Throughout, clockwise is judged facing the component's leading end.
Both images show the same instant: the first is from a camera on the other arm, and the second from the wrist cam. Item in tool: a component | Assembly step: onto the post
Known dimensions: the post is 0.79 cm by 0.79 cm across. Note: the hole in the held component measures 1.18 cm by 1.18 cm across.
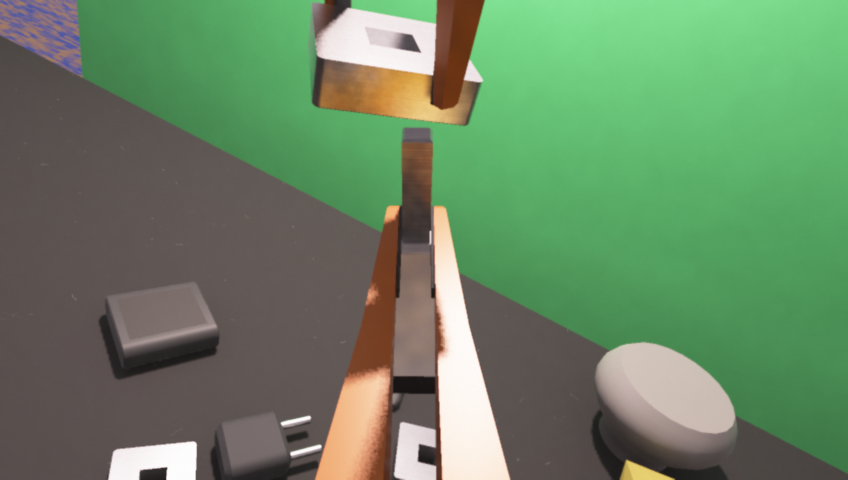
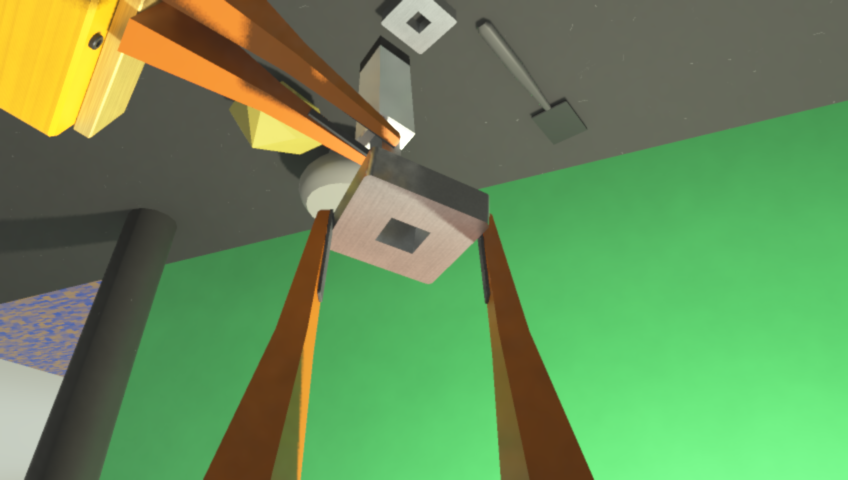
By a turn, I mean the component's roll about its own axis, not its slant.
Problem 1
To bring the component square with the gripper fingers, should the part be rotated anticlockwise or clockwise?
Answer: Clockwise
